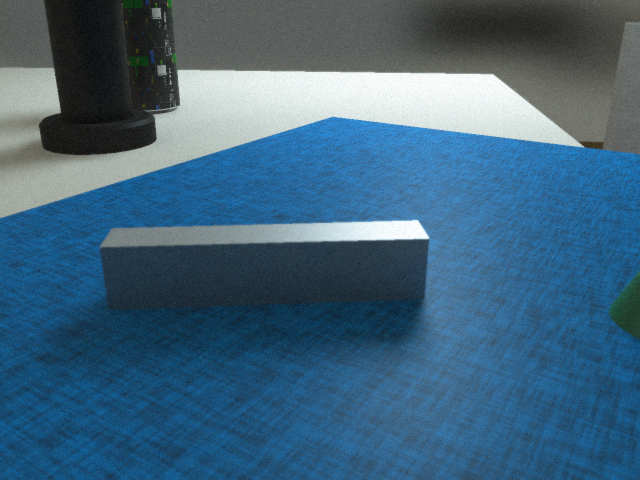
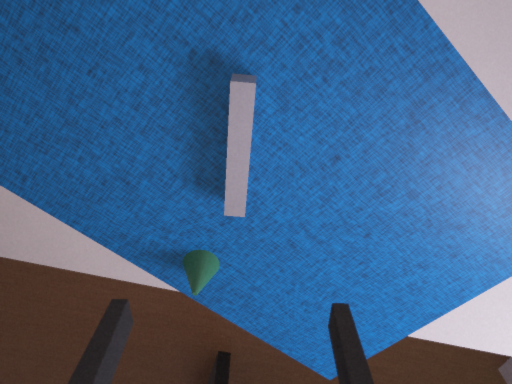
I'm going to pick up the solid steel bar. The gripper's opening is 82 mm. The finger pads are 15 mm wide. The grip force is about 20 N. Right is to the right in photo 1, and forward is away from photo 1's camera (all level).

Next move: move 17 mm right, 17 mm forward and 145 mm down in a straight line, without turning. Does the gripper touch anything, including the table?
No.
